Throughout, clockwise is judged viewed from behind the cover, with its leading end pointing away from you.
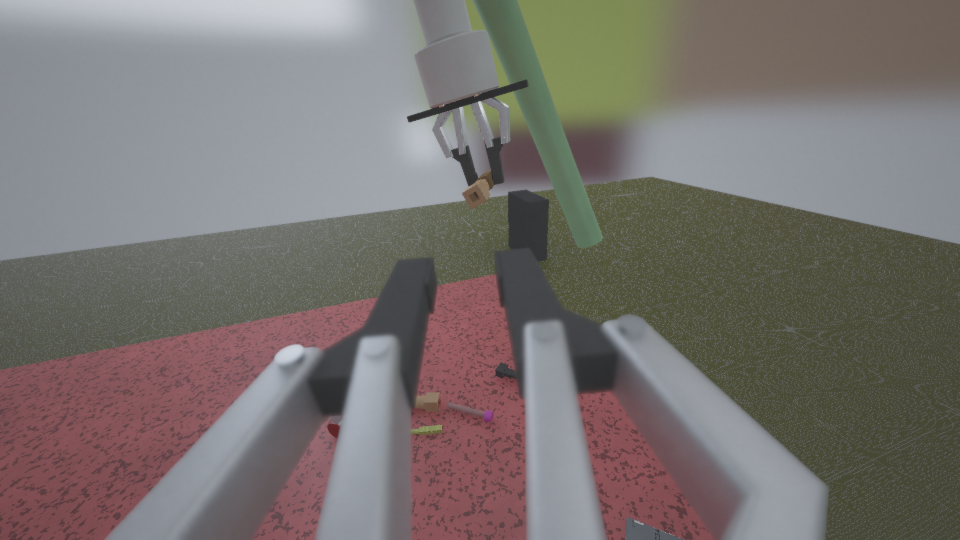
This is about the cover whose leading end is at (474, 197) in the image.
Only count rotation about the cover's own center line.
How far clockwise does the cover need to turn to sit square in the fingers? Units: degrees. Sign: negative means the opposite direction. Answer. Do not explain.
-16
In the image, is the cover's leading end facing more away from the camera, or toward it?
Toward
